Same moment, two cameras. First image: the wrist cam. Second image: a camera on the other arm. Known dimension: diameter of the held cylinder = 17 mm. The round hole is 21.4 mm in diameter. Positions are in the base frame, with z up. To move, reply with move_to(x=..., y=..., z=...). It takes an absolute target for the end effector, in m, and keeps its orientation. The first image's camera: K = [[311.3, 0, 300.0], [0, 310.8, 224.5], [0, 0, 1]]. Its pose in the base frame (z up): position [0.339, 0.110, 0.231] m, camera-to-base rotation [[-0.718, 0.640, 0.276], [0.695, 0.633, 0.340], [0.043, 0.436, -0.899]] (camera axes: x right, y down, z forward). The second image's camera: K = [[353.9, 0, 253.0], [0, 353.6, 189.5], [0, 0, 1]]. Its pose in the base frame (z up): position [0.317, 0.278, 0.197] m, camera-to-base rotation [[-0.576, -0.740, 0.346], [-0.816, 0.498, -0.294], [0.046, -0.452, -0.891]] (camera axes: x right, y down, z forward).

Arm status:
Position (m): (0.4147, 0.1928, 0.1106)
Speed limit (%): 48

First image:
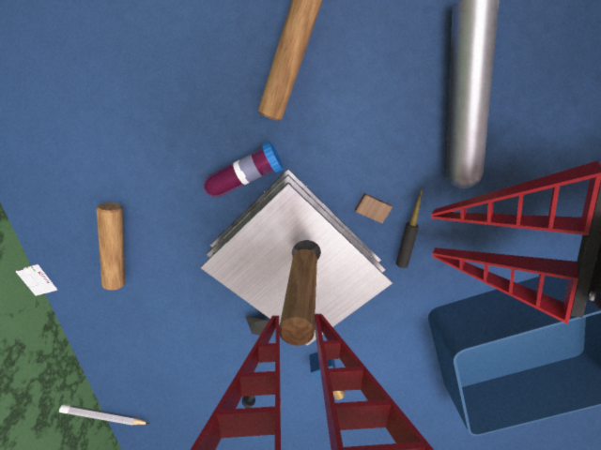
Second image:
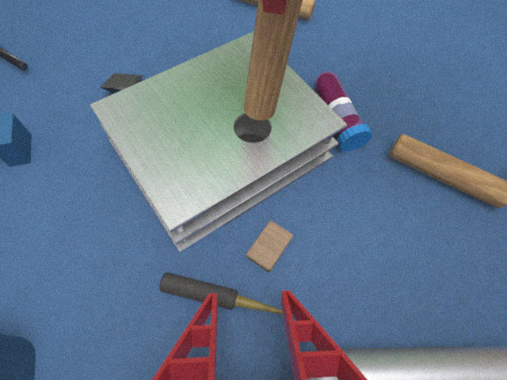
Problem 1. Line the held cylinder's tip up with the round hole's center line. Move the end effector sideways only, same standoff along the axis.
move_to(x=0.4153, y=0.1959, z=0.1106)

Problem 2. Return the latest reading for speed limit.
48%
